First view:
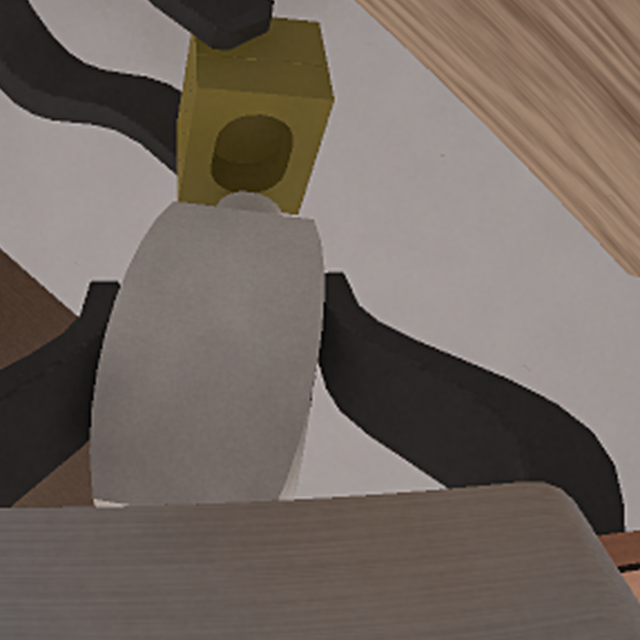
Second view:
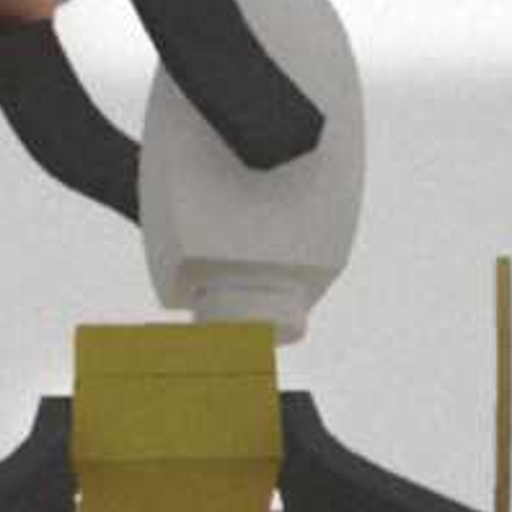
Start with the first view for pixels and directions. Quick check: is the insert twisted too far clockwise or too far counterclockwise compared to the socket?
counterclockwise

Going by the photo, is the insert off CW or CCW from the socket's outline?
It's off 9° CCW.

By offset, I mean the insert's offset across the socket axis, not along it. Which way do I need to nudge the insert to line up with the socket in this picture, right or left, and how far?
Right, 1.6 mm

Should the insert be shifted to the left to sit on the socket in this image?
No

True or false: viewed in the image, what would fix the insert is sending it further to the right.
True

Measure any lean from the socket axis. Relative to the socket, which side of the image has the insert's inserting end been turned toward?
Right

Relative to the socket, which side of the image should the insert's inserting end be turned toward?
Left

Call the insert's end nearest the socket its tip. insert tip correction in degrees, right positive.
-12

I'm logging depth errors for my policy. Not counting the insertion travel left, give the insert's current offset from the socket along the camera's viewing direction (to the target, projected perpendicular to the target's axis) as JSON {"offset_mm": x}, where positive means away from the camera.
{"offset_mm": 13.5}

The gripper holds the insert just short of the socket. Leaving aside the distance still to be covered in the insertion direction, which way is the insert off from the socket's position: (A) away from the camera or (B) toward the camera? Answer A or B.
A
